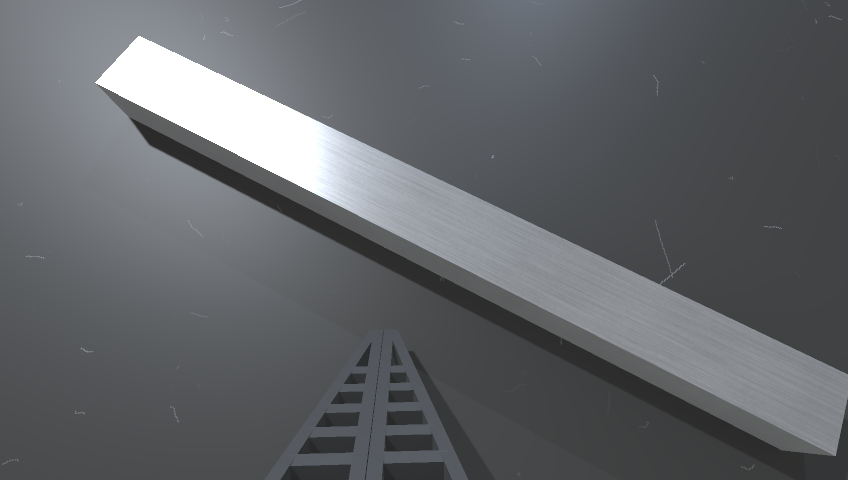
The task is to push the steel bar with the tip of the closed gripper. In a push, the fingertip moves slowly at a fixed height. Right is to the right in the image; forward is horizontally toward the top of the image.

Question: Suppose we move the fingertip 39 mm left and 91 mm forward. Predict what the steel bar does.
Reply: It slides, and turns clockwise by about 15° (seen from above).
